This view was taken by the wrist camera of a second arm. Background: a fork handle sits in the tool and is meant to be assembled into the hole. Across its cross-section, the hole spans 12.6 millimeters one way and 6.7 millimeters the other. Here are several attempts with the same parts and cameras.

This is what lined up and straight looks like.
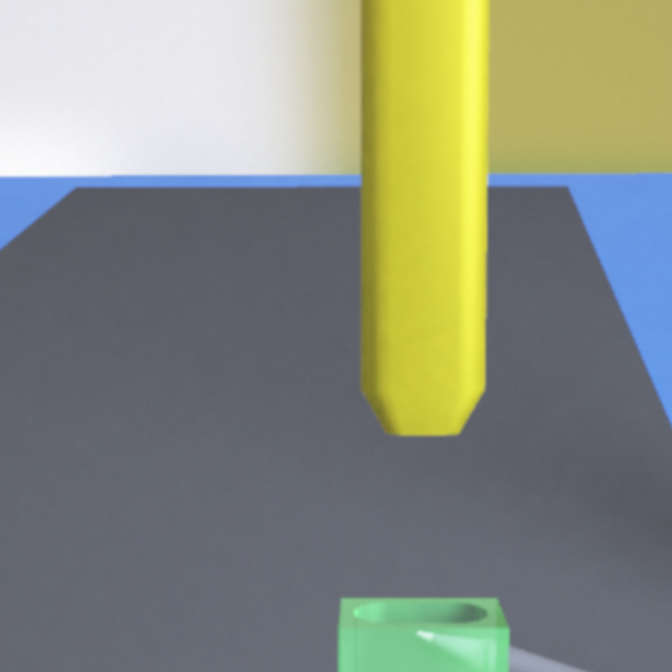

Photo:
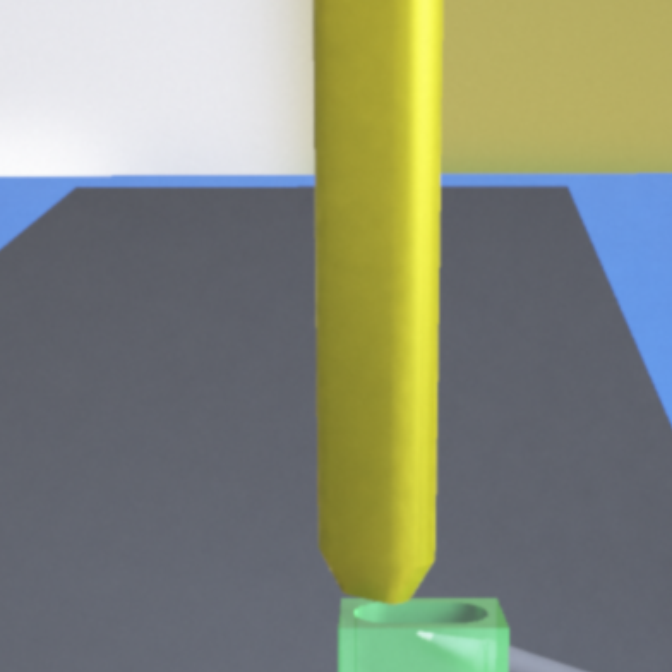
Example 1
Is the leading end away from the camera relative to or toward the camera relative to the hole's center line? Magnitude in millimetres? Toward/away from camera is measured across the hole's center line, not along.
3 mm toward
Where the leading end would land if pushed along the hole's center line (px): (375, 621)
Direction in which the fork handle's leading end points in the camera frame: [0.00, 0.98, 0.22]

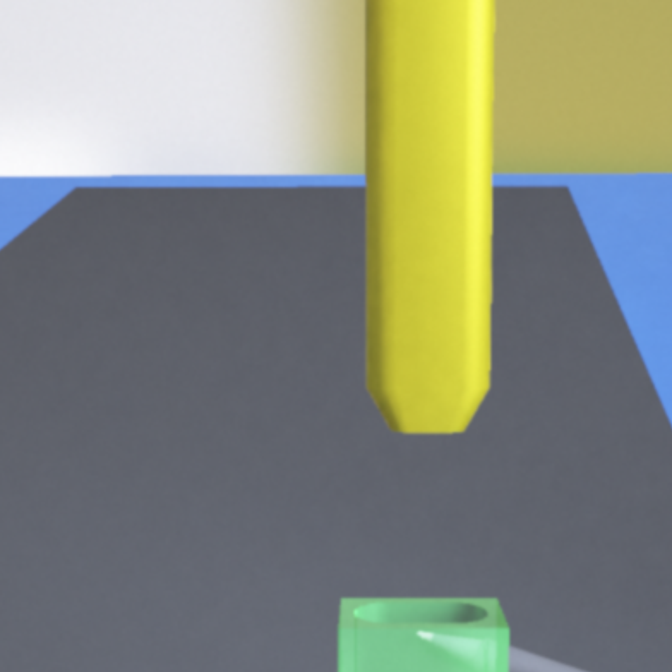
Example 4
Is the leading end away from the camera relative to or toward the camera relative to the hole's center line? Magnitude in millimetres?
0 mm
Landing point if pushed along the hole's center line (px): (426, 612)
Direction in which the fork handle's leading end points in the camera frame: [0.00, 0.99, 0.12]

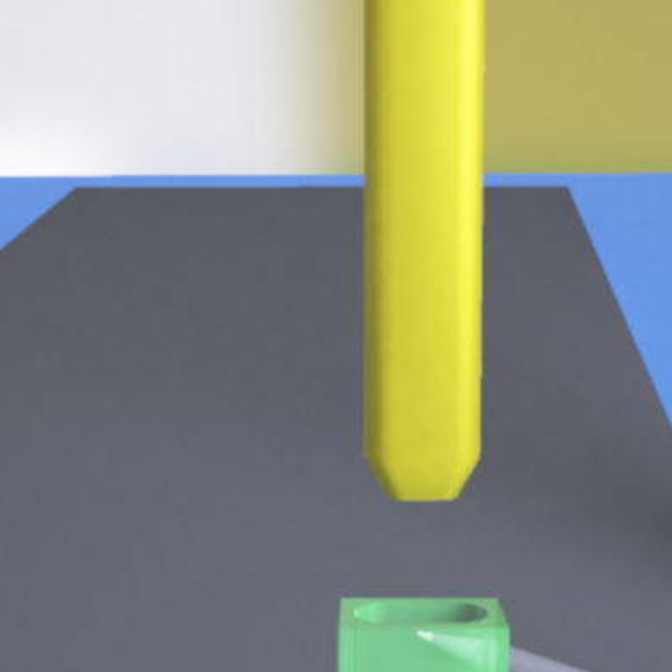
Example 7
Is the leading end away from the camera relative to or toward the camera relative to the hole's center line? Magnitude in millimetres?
7 mm away
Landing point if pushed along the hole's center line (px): (421, 593)
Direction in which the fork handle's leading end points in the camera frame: [0.00, 0.99, 0.12]

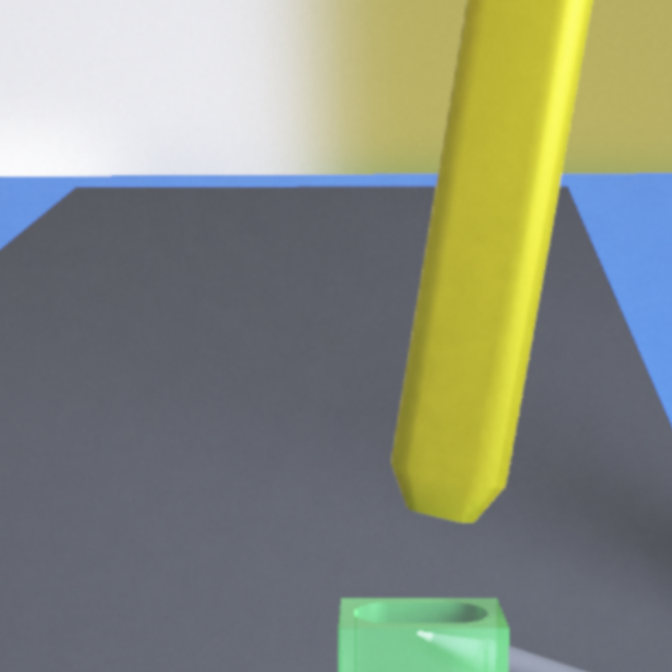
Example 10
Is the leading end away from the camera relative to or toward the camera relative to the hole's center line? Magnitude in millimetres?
3 mm away
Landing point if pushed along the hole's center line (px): (439, 602)
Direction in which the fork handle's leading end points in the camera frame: [-0.16, 0.98, 0.15]
